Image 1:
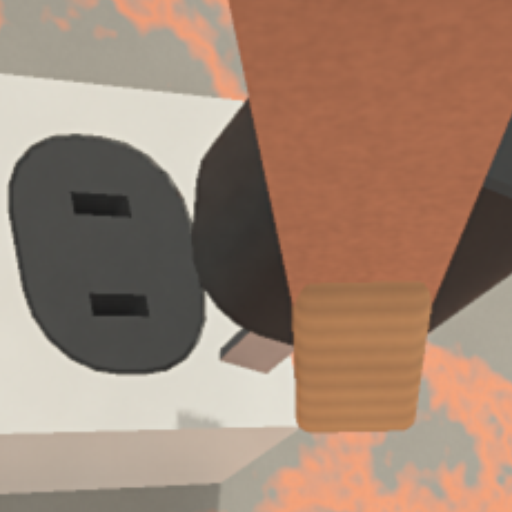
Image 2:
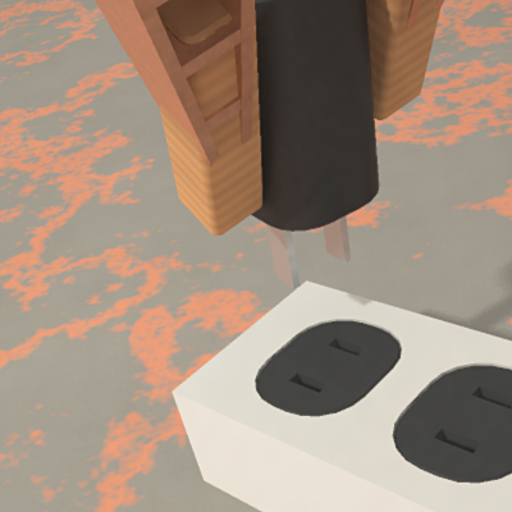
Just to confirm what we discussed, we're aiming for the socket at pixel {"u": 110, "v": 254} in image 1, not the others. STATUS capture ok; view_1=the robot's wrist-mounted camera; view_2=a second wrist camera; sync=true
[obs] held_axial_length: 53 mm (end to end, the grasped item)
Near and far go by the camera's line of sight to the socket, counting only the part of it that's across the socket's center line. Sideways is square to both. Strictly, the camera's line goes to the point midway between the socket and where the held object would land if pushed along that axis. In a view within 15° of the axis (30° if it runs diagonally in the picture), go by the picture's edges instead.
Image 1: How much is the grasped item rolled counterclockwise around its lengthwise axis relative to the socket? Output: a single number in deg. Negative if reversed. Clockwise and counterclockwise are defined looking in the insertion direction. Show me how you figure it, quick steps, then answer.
Across its leading end, its midline runs from (221, 305) to (269, 320)
Matched to the socket, that would run from (222, 312) to (268, 313)
So it's rolled about 16° clockwise
=> -16
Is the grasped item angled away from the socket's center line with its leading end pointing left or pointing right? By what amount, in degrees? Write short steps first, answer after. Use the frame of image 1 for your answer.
Leading end at (245, 312)
10 mm back along its center line: (282, 277)
If it were straight, that would be at (283, 277)
The difference has a component of 0.8 px left
At about 9.13 px/mm, that's 0.8 / 9.13 = 0.1 mm
Its top leans asin(0.1 / 10) = 1° that way, so its leading end points right
=> Right, 1°
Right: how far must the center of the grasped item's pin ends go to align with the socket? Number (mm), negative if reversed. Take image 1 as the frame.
-16.1
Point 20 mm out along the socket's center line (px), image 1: (172, 175)
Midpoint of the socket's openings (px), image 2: (328, 364)
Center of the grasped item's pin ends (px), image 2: (314, 270)
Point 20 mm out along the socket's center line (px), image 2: (313, 276)
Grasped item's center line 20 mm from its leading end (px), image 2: (299, 175)
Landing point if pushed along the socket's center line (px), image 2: (321, 318)
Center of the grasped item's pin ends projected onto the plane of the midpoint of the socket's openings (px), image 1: (206, 349)
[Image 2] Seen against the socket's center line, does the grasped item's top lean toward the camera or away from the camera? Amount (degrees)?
Toward, 1°
